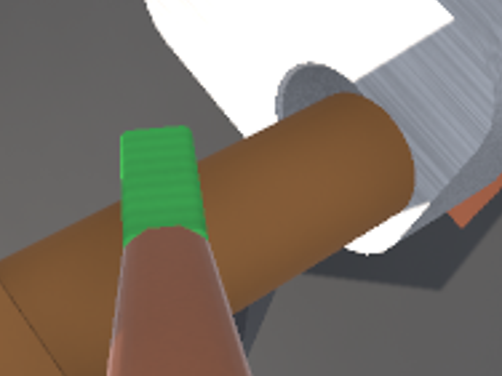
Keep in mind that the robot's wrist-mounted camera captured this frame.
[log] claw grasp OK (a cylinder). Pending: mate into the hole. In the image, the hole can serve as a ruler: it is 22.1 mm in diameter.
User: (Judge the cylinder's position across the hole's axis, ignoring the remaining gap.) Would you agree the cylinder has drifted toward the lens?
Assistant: Yes
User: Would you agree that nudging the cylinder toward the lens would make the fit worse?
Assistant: Yes
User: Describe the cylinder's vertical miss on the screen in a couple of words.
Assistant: Too far down
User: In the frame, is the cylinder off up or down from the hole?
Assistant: down
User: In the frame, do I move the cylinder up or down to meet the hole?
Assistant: up
